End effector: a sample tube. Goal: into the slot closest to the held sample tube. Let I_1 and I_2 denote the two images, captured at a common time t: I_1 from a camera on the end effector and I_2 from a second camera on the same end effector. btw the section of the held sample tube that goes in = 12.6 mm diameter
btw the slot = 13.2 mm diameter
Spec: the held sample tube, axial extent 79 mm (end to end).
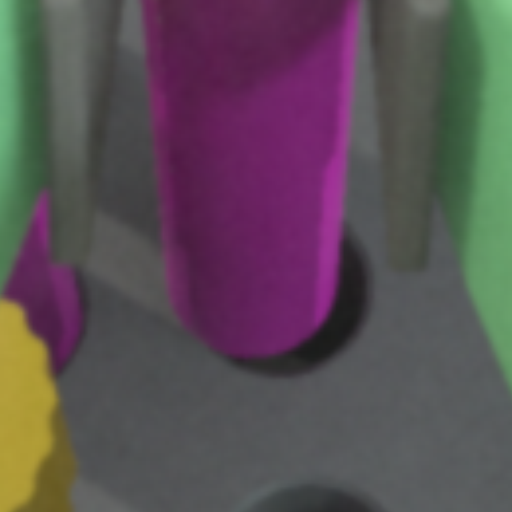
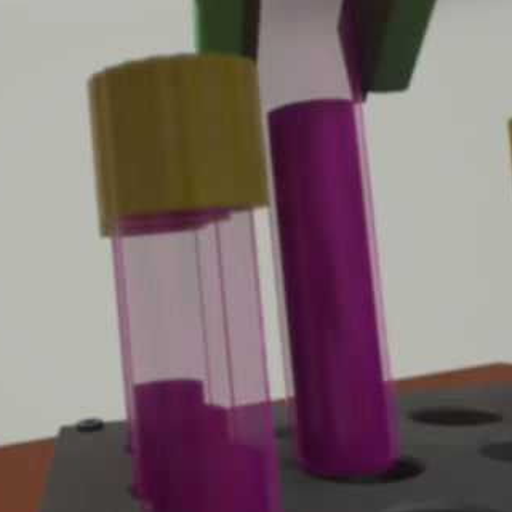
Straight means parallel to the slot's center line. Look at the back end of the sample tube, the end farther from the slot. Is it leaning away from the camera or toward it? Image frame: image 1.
Away

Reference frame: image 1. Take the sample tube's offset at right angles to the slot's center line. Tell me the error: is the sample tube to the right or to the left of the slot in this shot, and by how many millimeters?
To the left, 2 millimeters

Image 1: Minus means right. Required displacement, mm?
-2 mm
